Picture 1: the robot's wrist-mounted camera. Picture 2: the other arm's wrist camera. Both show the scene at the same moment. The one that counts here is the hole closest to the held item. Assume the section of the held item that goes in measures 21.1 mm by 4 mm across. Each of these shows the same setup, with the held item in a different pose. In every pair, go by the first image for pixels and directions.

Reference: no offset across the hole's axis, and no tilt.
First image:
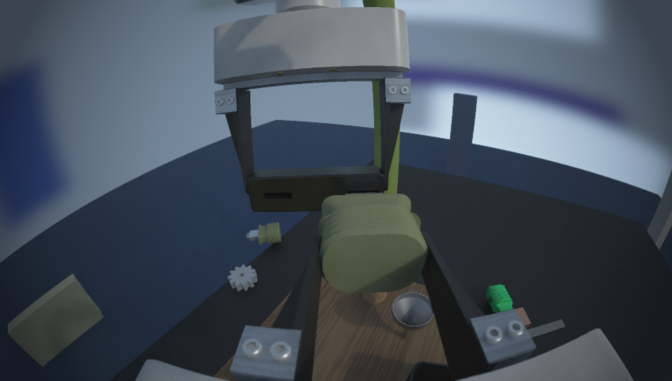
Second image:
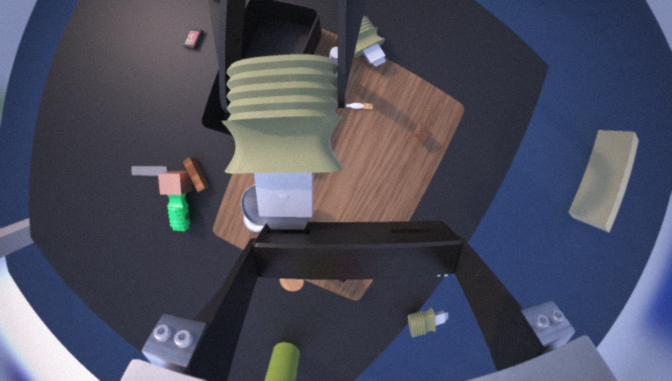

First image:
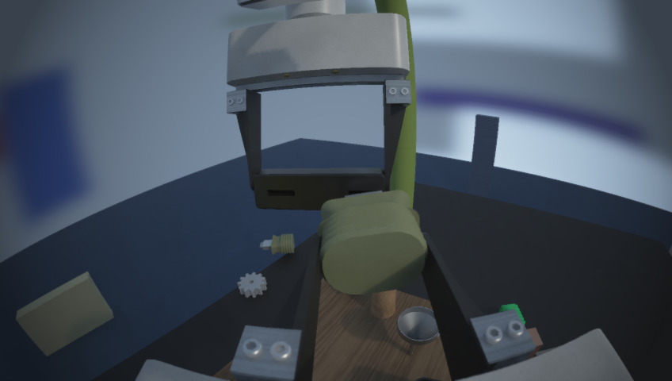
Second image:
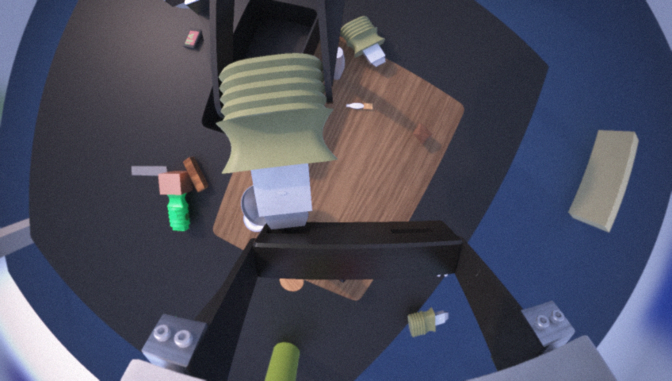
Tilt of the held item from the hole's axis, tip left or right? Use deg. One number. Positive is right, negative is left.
-6
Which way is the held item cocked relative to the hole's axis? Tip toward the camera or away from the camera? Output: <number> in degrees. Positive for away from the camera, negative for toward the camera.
-5
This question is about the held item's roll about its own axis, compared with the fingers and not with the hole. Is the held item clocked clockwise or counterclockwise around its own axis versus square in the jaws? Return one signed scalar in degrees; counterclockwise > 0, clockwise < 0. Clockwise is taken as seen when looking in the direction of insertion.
7
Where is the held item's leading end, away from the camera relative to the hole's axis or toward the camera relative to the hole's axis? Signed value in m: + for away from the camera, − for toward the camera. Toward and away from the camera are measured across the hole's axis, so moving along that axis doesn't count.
-0.0002
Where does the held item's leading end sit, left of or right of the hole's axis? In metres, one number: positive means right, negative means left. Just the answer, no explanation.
-0.0003
